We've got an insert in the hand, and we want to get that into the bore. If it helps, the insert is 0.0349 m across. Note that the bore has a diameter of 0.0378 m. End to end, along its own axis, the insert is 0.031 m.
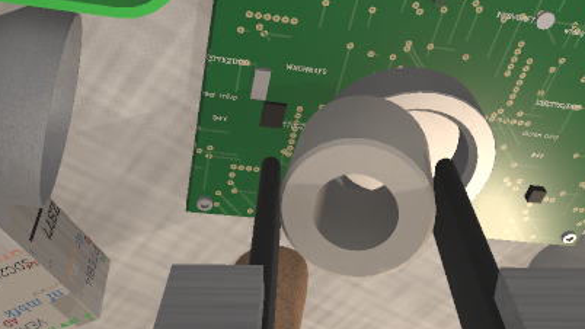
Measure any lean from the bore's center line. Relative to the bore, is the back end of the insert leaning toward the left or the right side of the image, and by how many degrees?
Toward the left side, 8 degrees
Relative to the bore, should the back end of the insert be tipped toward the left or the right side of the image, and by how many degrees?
Toward the right side, 8 degrees
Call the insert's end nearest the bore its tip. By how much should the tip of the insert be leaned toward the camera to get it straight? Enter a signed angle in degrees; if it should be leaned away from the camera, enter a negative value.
18°
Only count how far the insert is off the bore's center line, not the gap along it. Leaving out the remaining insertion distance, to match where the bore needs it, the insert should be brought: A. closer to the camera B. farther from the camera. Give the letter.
B
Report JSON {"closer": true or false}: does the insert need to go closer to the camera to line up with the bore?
{"closer": false}
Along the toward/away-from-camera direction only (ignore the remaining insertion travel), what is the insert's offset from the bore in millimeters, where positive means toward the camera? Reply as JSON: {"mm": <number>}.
{"mm": 17.1}
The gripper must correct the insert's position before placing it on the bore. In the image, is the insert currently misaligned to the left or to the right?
To the left
